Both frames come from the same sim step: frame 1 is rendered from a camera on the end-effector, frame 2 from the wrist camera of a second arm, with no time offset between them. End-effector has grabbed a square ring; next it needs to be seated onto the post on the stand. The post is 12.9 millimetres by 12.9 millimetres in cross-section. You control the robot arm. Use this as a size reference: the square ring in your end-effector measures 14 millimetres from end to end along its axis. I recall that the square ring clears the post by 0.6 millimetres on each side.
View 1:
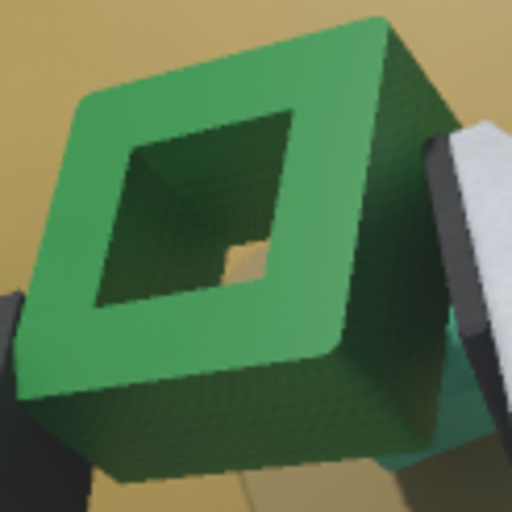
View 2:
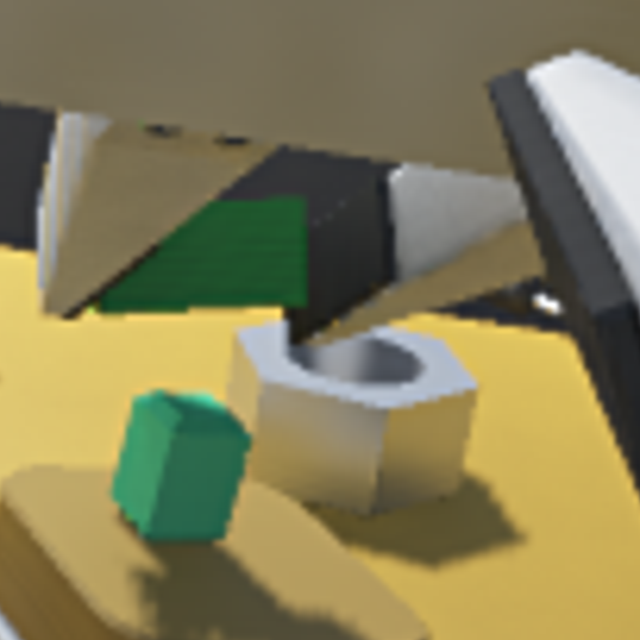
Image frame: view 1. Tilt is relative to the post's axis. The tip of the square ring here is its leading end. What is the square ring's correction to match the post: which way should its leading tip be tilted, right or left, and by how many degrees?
Left, 14 degrees
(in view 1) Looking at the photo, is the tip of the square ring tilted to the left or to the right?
To the right.
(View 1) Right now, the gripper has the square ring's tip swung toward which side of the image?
Right
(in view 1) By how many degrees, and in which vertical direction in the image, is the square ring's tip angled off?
16° down
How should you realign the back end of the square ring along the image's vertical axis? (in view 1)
Tilt it down
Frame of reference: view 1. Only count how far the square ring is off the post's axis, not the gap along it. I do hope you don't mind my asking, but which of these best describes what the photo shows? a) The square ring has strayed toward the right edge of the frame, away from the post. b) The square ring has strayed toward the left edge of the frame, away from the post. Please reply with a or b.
b
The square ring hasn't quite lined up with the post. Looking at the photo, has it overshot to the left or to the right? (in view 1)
It has overshot to the left.
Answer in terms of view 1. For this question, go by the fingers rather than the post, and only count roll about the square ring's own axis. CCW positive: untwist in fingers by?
+19°
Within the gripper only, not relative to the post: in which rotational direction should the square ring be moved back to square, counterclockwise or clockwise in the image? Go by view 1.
Counterclockwise
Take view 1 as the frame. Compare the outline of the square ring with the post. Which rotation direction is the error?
Clockwise
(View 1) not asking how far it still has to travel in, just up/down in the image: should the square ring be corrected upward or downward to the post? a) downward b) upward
b
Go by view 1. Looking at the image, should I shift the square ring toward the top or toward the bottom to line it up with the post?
Shift it toward the top of the image.
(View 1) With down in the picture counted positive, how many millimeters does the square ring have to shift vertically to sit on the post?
-1 mm
